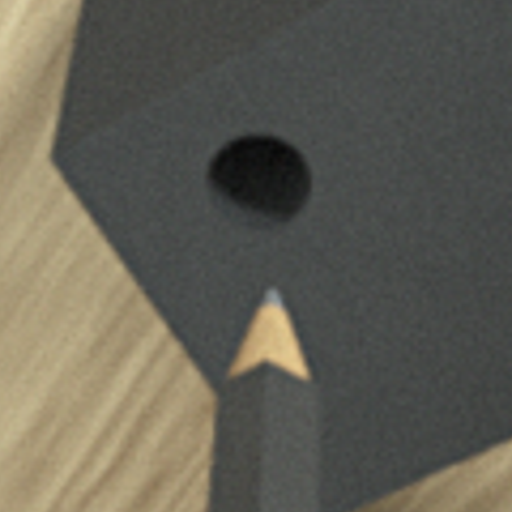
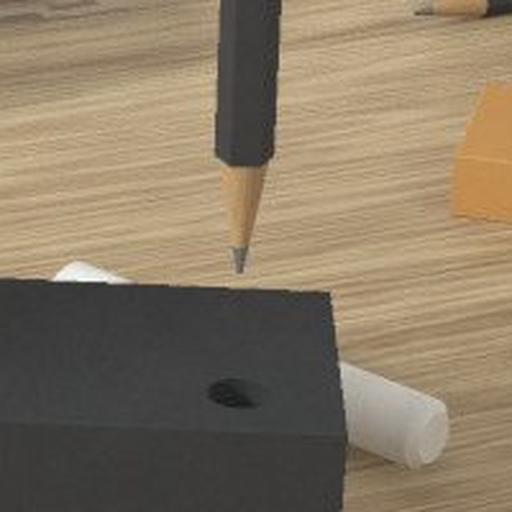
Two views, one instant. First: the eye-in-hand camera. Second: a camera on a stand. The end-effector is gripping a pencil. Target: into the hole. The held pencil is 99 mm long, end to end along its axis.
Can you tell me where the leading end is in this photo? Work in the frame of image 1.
[272, 293]
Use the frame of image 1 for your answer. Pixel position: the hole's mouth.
[258, 183]
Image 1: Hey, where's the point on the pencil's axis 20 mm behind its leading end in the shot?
[267, 398]
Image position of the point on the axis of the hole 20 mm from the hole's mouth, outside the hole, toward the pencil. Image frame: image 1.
[256, 281]
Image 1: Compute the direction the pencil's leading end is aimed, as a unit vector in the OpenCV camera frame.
[0.02, -0.62, 0.78]
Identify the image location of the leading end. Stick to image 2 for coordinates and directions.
[239, 273]
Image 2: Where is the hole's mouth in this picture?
[239, 393]
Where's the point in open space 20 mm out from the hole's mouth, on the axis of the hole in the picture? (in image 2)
[246, 286]
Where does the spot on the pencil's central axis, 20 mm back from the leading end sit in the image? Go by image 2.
[243, 165]
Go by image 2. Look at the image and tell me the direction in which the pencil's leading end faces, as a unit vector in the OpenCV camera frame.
[-0.03, 0.90, 0.44]
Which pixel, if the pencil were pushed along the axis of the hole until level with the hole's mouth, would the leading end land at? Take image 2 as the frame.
[232, 391]
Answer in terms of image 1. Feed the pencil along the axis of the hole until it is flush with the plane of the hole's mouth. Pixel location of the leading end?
[272, 184]
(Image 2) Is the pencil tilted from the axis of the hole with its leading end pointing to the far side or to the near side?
Far side
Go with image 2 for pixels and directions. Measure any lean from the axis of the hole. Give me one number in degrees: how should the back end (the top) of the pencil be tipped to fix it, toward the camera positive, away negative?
-4°
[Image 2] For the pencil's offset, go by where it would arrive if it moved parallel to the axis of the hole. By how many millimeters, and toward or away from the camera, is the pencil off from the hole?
0.8 mm away from the camera.
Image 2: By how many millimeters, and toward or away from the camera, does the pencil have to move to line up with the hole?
0.8 mm toward the camera.
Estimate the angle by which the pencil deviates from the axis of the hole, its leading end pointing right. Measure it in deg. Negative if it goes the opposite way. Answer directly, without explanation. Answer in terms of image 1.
1
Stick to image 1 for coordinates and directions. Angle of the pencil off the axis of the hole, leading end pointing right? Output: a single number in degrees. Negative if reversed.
1
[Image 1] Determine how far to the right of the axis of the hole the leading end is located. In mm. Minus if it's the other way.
1.5
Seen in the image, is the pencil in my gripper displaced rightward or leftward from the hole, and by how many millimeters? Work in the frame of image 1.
Rightward, 1.5 mm
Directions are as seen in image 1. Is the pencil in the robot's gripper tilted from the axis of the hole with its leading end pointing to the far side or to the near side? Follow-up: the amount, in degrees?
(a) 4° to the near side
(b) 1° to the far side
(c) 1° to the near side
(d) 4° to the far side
d
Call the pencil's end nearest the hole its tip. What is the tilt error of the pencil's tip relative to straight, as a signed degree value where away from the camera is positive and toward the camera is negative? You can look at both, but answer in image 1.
+4°
